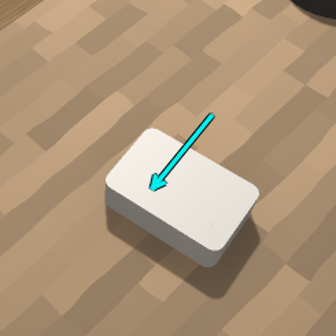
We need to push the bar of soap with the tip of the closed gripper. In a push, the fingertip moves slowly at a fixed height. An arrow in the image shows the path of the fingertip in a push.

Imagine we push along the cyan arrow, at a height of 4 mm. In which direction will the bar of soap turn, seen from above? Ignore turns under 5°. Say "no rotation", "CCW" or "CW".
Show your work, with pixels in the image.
The push goes from (211, 116) to (152, 187).
In the image, it goes mostly down.
The center of mass is at (179, 196). Projected to the push's height, it's at (177, 202).
The push's line passes left of the center of mass.
Pushing down, left of the center of mass, turns it counterclockwise.
Answer: CCW
